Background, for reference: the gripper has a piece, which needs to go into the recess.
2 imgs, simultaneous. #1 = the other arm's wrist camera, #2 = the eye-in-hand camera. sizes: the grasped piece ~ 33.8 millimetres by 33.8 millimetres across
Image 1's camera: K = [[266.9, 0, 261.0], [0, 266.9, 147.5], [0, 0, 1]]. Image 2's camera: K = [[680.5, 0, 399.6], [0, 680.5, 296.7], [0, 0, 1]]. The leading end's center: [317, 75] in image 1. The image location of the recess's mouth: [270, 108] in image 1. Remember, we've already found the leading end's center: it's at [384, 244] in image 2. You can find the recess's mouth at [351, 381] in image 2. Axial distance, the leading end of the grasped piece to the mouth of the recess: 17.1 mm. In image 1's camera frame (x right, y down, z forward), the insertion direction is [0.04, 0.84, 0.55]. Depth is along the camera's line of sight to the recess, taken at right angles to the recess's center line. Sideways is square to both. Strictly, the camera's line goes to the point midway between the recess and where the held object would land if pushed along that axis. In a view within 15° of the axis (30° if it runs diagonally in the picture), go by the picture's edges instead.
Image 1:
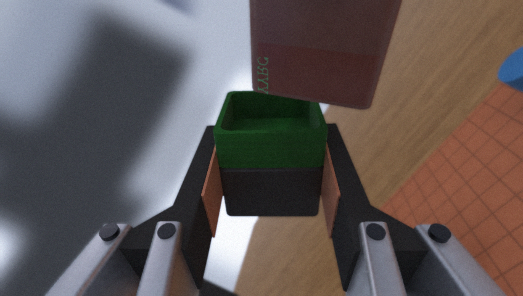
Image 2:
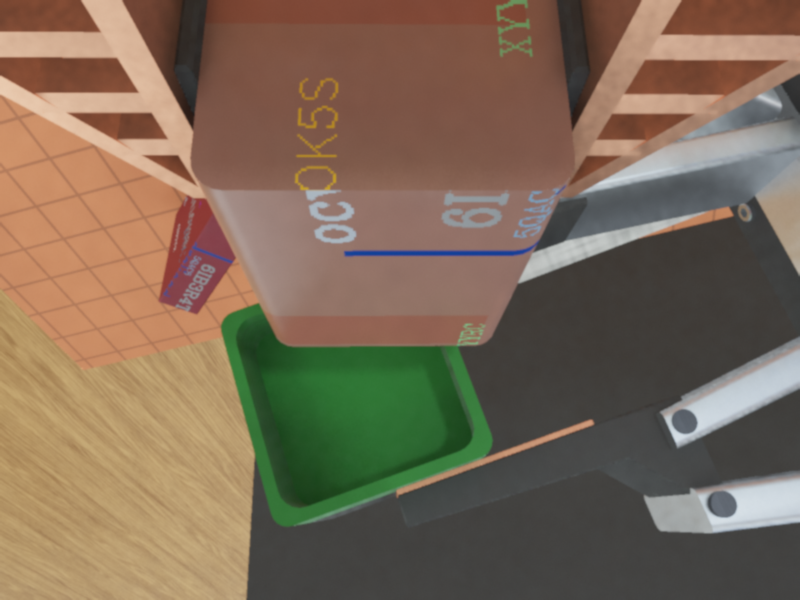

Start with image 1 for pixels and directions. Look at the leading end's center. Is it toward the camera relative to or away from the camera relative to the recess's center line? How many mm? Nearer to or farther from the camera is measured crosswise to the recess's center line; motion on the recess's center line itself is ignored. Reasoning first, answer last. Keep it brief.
Image 1: leading end at [317, 75], recess at [270, 108]
Image 2: leading end at [384, 244], recess at [351, 381]
Let g be the gap along the axis, d the offset away from image 1's camera, and s the offset to the right in image 1
s ≈ 16.5 mm
In image 1 it looks 9.8 mm out along the axis: 0.91 g + 0.42 d - 0.04 s = 9.8
In image 2 it looks 18.2 mm across the axis (right is positive): -0.9 d + 0.44 s = 18.2
Solving: g = 17.1 mm, d = -12.2 mm
Answer: toward, 12.2 mm
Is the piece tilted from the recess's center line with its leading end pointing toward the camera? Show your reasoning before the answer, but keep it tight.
Leading end at [317, 75]
10 mm back along its center line: [322, 43]
If it were straight, that would be at [320, 42]
The difference has a component of 0.9 px toward the camera
At about 0.8 px/mm, that's 0.9 / 0.8 = 1.1 mm
Its back end leans asin(1.1 / 10) = 6° that way, so its leading end points away from the camera
Answer: no
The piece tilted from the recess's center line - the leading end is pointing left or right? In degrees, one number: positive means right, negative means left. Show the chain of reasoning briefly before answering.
Leading end at [317, 75]
10 mm back along its center line: [322, 43]
If it were straight, that would be at [320, 42]
The difference has a component of 1.5 px right
At about 3.44 px/mm, that's 1.5 / 3.44 = 0.4 mm
Its back end leans asin(0.4 / 10) = 2° that way, so its leading end points left
Answer: -2
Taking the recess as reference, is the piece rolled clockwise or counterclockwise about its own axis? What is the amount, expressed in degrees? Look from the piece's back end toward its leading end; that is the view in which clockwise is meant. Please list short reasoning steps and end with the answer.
Across its leading end, its midline runs from [267, 68] to [373, 83]
Matched to the recess, that would run from [264, 75] to [371, 75]
So it's rolled about 18° clockwise
Answer: clockwise, 18 degrees
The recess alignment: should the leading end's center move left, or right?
left
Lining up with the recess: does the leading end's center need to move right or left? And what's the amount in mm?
left, 16.5 mm
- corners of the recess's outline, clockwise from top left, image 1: [231, 92], [309, 90], [321, 129], [218, 130]
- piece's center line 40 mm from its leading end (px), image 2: [383, 83]
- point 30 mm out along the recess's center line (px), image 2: [319, 344]
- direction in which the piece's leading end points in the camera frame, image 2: [-0.02, 0.35, 0.94]
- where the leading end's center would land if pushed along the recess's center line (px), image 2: [393, 277]
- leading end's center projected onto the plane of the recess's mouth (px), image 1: [314, 123]
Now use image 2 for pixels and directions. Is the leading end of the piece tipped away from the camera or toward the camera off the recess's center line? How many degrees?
toward, 1 degree
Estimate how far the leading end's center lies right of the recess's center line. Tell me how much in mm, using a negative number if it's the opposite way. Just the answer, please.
14.8
